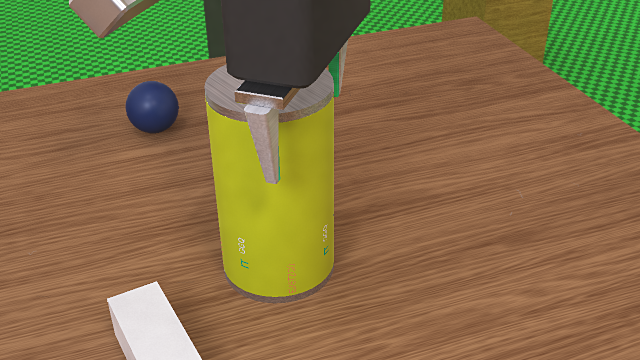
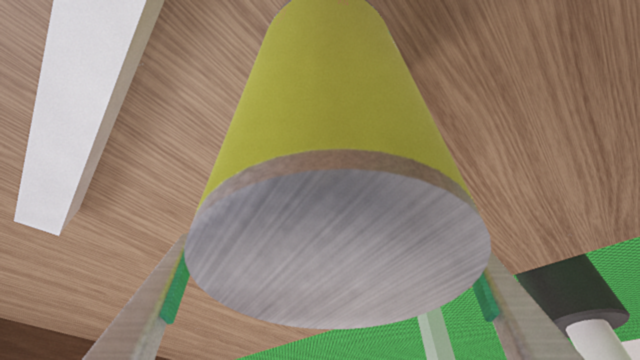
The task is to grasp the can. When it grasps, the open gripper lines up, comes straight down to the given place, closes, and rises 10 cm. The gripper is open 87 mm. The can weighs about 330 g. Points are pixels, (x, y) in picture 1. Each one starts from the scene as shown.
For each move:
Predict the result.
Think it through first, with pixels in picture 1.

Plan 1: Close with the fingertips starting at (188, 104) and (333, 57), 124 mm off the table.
Way in: clear.
Between the pads: nothing. They close 2 mm short of it.
Answer: The fingers miss it, and close on air.

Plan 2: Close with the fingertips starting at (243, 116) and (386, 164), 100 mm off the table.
Way in: a finger hits the can at (243, 78).
Answer: A finger hits the can on the way in.

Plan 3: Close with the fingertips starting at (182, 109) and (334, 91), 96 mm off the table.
Way in: clear.
The fingers overlap it by 26 mm from their tips.
They only catch its edge, so the first finger pushes it aside.
Answer: A finger catches its edge, and pushes it aside.
